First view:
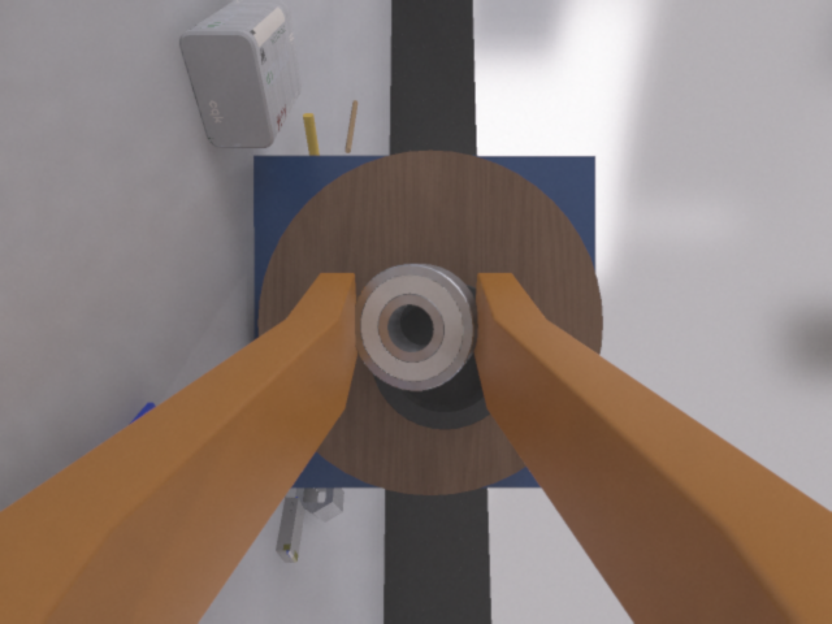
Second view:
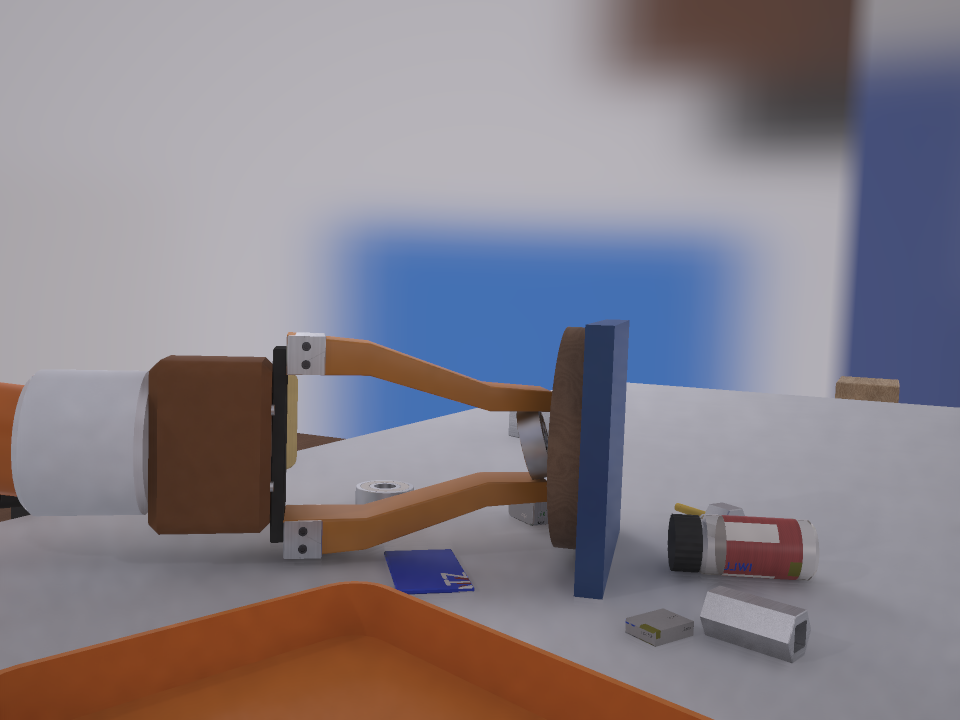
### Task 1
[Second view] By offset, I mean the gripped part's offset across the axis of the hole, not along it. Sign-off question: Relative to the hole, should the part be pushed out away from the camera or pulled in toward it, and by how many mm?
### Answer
In toward the camera, 11.0 mm

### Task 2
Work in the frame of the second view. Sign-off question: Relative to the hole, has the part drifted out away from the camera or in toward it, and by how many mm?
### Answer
Out away from the camera, 11.0 mm

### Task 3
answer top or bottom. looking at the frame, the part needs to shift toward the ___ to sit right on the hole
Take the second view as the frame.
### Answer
top

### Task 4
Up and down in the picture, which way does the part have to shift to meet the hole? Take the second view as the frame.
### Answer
Up

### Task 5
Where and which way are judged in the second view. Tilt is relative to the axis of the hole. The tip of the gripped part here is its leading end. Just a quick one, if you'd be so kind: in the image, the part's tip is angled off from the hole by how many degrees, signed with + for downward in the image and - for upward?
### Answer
-17°

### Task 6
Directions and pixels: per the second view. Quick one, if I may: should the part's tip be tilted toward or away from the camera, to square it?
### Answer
Toward

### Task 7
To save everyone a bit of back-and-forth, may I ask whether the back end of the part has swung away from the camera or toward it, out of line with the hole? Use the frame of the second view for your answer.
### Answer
Toward
